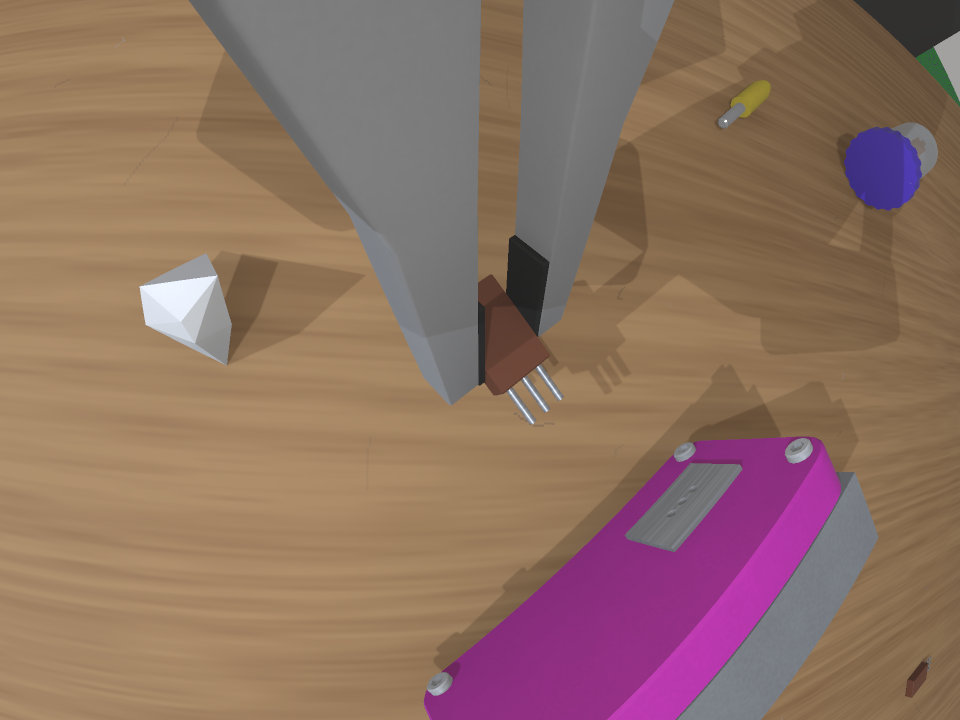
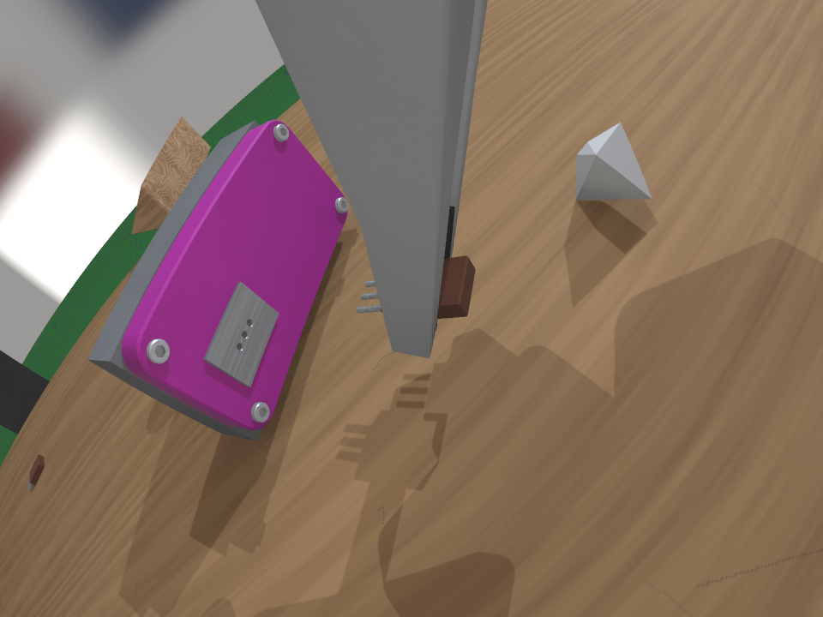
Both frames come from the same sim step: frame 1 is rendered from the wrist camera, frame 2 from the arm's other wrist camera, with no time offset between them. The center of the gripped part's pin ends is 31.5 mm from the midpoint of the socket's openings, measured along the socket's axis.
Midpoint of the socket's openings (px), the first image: (682, 501)
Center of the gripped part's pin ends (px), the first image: (547, 410)
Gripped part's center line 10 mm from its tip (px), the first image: (514, 365)
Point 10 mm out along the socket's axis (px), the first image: (658, 463)
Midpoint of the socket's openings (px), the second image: (245, 334)
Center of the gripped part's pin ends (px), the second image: (362, 297)
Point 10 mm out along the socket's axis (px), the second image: (270, 333)
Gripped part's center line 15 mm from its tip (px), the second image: (421, 290)
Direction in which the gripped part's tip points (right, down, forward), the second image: [-0.86, 0.08, 0.50]
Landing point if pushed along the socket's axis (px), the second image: (269, 307)
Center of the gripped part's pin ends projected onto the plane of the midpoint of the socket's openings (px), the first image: (636, 536)
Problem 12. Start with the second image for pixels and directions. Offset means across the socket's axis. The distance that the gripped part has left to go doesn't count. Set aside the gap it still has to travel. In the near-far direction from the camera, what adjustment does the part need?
Move it nearer the camera.
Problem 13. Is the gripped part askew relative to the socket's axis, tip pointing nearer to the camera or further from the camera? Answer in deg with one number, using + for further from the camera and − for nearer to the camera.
0
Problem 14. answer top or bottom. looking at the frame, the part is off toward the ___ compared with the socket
top
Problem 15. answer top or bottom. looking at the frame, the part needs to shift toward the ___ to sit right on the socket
bottom
